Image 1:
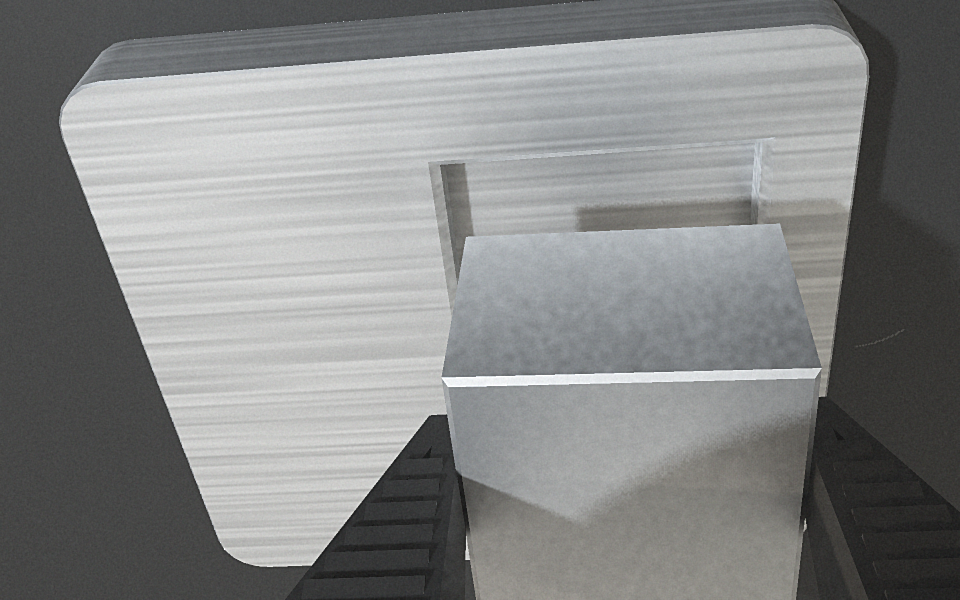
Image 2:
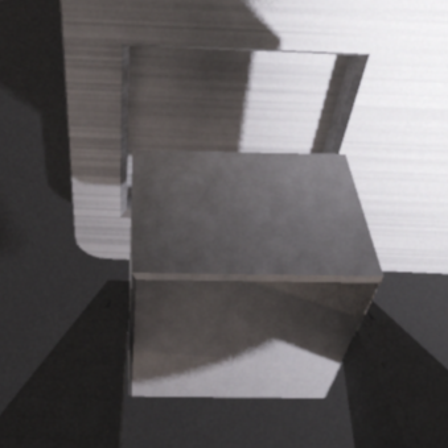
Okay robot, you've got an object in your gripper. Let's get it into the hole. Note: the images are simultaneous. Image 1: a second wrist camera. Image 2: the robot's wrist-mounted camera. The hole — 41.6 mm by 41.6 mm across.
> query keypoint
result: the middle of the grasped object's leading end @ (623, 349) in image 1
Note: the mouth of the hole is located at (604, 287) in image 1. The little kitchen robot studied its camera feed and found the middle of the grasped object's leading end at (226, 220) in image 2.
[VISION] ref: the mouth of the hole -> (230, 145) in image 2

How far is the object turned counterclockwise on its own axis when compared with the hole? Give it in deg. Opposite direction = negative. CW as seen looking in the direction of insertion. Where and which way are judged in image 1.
0
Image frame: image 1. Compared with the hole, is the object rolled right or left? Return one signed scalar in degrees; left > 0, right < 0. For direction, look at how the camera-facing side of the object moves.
0
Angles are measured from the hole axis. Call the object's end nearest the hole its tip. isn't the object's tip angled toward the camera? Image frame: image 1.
no
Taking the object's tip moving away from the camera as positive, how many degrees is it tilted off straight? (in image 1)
2°
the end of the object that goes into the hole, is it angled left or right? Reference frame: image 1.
right
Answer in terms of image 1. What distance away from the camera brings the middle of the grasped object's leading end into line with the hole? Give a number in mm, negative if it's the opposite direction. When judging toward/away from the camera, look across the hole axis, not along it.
3.7
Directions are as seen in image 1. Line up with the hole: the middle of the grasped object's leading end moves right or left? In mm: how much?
1.6 mm left
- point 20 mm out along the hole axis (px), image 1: (613, 383)
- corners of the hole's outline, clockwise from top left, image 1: (439, 169), (764, 147), (747, 389), (473, 403)
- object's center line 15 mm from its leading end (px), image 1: (627, 431)
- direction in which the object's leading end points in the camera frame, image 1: [0.08, -0.58, 0.81]
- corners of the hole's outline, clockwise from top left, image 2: (128, 49), (361, 59), (312, 221), (125, 213)
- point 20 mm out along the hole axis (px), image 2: (237, 215)
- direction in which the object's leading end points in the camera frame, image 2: [0.00, -0.74, 0.67]
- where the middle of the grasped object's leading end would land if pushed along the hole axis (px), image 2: (221, 158)
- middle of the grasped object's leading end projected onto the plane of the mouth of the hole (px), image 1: (614, 265)
